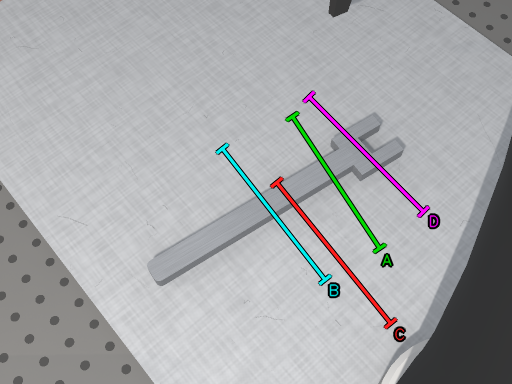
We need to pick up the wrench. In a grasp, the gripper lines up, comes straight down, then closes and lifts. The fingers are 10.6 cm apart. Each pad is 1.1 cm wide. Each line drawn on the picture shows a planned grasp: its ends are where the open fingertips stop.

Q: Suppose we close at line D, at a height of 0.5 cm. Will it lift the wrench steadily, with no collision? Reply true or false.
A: true
